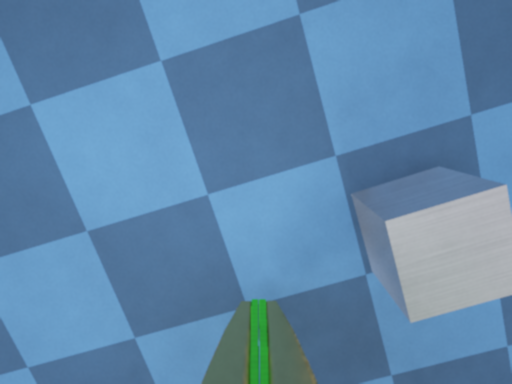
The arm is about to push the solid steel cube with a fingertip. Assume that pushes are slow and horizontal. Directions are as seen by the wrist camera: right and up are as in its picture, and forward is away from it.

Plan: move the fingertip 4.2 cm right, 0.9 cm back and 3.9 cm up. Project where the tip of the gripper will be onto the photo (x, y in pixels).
(403, 188)

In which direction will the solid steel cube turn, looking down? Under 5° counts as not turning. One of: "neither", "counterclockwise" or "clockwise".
clockwise
